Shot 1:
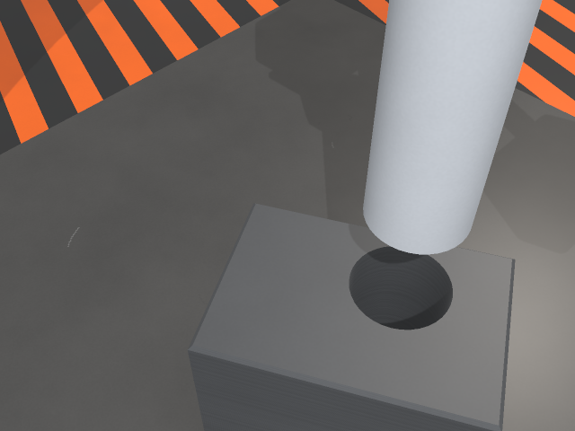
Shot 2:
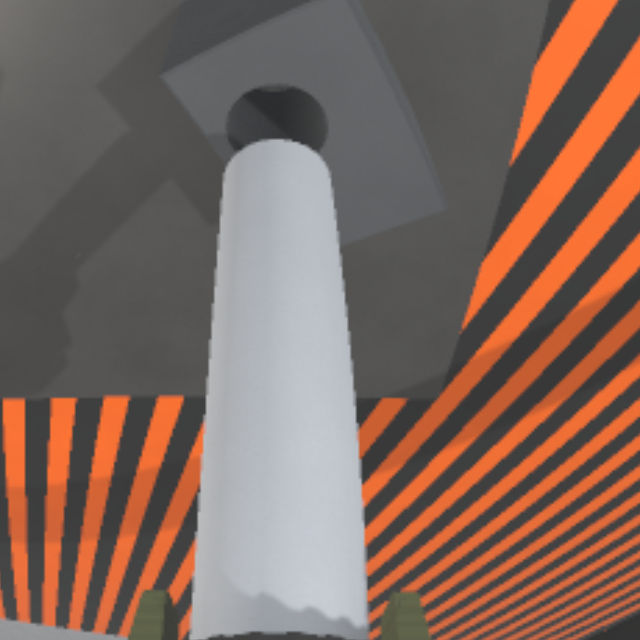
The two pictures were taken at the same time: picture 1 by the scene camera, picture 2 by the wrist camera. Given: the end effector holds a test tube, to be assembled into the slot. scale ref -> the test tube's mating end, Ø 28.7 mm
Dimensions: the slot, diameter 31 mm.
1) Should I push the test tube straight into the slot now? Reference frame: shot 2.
Yes. It's lined up and straight, so push it straight in.
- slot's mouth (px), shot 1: (400, 285)
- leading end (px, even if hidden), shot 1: (416, 215)
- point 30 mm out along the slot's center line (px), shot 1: (415, 218)
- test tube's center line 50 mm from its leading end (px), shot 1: (451, 53)
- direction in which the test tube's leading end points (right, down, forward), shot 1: [0.00, 0.68, 0.73]
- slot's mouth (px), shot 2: (277, 128)
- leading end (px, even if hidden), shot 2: (277, 182)
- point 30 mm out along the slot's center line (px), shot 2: (279, 180)
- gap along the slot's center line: 30.8 mm
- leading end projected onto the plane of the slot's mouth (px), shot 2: (275, 128)
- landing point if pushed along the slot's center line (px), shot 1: (401, 284)
